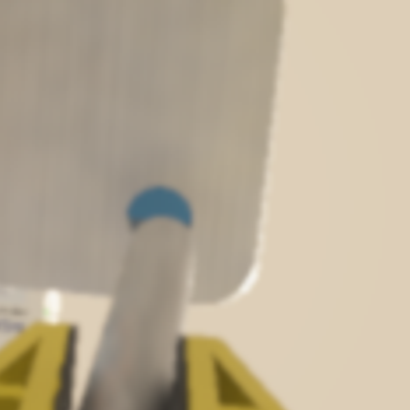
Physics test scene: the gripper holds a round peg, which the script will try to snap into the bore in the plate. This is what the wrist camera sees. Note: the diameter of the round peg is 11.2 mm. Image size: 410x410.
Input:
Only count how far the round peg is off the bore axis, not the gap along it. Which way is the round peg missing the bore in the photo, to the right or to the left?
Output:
It's missing it to the right.
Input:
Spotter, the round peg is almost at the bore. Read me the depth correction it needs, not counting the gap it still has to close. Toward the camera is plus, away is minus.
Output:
+1.6 mm
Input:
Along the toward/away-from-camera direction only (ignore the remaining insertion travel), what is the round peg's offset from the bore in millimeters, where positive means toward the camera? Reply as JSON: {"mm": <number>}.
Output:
{"mm": -1.6}
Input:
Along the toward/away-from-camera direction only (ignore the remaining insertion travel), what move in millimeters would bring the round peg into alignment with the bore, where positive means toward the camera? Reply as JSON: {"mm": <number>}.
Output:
{"mm": 1.6}
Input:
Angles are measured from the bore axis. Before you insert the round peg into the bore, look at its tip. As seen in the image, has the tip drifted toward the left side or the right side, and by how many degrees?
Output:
The right side, 3 degrees
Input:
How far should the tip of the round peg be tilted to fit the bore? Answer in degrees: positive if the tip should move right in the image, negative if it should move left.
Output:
-3°
